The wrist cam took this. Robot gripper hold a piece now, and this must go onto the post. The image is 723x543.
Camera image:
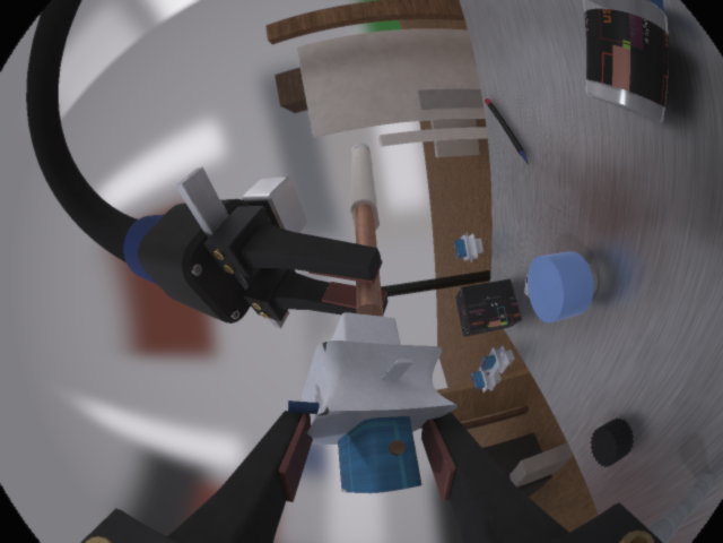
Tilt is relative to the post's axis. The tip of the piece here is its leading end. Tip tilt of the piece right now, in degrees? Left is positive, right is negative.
+4°

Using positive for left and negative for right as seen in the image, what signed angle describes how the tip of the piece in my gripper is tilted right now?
4°

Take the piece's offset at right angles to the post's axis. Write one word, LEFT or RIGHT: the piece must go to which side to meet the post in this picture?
RIGHT

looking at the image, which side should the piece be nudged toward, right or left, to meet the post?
right

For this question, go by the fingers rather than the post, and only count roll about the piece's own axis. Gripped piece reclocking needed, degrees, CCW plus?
+18°

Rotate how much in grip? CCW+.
+18°

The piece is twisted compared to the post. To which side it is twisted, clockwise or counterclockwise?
Clockwise

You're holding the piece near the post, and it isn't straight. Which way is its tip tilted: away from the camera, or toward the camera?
away

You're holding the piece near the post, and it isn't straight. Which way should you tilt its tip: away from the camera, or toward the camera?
toward
